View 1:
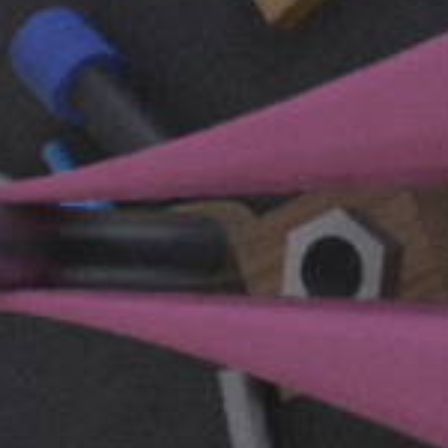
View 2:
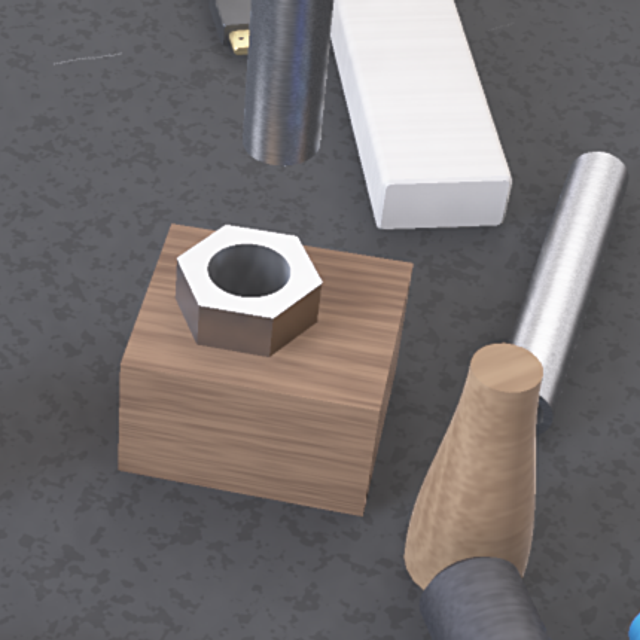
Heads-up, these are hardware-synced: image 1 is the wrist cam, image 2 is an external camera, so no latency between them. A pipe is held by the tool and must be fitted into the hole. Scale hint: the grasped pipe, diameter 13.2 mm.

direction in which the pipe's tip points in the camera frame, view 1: [0.74, 0.00, 0.67]
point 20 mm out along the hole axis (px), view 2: [256, 184]
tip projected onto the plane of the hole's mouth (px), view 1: [302, 246]
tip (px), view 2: [281, 141]
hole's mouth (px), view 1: [331, 272]
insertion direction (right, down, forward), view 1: [0.75, -0.01, 0.67]
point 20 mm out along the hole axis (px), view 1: [279, 275]
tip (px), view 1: [199, 248]

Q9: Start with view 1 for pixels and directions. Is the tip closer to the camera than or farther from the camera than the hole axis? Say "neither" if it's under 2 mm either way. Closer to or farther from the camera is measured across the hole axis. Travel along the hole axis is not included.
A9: farther

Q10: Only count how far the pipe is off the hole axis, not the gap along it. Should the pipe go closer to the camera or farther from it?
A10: Closer

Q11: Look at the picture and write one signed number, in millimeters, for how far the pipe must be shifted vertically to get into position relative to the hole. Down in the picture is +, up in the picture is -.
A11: +5.6 mm

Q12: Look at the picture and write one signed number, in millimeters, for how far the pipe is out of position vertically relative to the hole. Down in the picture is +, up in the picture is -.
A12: -5.6 mm
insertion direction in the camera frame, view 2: [0.01, 0.67, 0.74]

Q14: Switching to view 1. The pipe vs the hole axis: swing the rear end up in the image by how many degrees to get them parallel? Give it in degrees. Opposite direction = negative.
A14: -1
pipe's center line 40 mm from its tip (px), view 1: [36, 246]
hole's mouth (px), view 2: [249, 270]
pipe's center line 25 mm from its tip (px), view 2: [291, 15]
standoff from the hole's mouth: 35.8 mm
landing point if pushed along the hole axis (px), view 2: [266, 300]

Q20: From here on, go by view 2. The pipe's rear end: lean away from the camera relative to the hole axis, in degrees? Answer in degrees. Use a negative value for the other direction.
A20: -1
